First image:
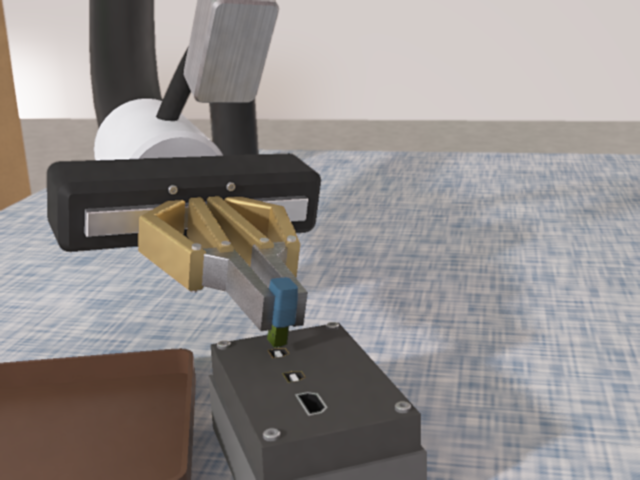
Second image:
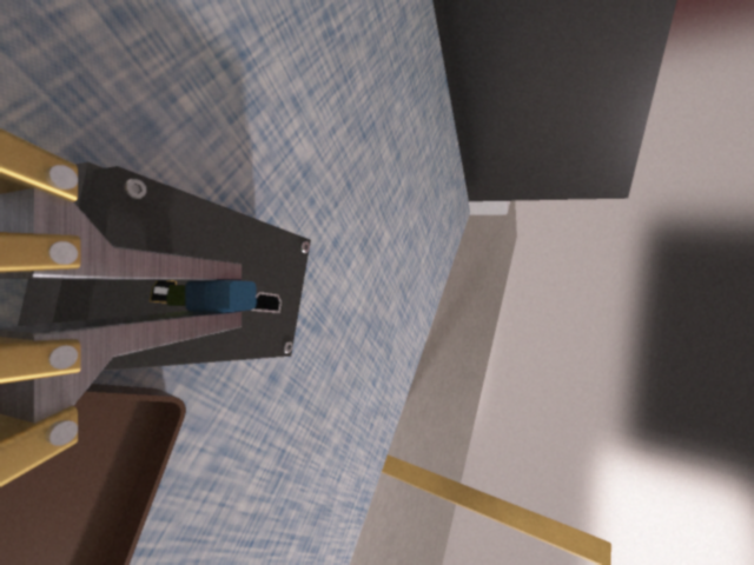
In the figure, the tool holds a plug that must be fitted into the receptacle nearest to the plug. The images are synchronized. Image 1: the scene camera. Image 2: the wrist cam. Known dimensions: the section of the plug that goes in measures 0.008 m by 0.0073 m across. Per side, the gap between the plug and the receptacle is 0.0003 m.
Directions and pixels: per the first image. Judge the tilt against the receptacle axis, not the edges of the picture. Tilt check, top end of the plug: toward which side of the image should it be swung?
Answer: Left
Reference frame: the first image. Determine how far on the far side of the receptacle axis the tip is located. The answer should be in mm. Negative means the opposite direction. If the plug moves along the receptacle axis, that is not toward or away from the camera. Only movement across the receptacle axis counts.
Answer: -1
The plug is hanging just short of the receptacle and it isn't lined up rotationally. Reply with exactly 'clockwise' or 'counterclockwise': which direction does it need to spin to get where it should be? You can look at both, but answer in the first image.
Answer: clockwise
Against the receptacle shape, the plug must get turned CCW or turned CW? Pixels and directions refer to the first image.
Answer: CW
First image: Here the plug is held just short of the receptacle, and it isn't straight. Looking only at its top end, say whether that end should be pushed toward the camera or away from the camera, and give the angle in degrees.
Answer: Away from the camera, 5°
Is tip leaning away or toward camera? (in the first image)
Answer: away
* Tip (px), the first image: [277, 342]
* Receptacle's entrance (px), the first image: [278, 352]
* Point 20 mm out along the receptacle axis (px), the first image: [276, 313]
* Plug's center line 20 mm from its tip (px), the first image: [281, 304]
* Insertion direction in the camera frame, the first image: [0.03, 0.95, 0.32]
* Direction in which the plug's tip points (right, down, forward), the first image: [-0.12, 0.91, 0.39]
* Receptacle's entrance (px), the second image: [164, 291]
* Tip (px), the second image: [176, 294]
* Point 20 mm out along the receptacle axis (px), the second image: [197, 297]
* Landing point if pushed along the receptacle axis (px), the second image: [167, 293]
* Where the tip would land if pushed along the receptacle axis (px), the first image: [278, 353]
